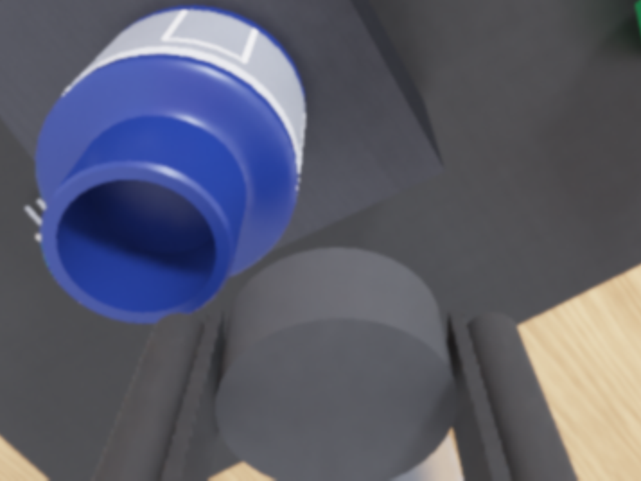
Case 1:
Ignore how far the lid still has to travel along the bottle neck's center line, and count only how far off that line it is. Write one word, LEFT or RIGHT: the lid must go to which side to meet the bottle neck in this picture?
LEFT
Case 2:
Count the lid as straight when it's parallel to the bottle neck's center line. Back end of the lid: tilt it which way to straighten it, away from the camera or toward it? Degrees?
Toward the camera, 3°
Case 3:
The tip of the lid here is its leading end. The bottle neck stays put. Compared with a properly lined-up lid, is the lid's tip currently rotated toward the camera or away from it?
The tip is rotated 3° toward the camera.
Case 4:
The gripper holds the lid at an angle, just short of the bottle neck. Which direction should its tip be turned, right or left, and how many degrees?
Right, 2 degrees
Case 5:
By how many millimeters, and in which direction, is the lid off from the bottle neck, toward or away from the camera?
8 mm away from the camera
